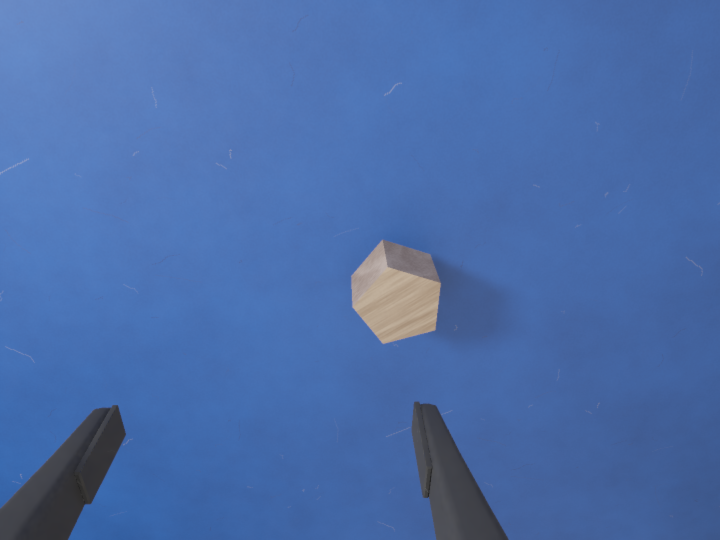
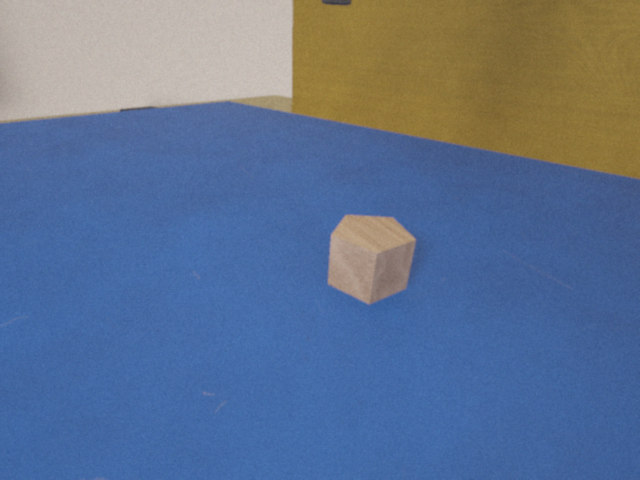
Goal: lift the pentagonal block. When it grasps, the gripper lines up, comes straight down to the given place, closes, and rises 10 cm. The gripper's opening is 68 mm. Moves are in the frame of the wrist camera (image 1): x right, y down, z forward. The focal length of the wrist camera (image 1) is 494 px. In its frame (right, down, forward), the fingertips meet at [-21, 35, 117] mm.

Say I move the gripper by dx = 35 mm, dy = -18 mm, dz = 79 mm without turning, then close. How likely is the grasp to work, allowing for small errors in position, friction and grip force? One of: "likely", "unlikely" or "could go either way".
unlikely

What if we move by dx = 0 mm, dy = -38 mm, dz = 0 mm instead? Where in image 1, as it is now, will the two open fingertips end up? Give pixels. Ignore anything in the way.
[122, 255] and [412, 255]

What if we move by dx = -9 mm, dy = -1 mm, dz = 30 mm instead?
[139, 384] and [370, 382]
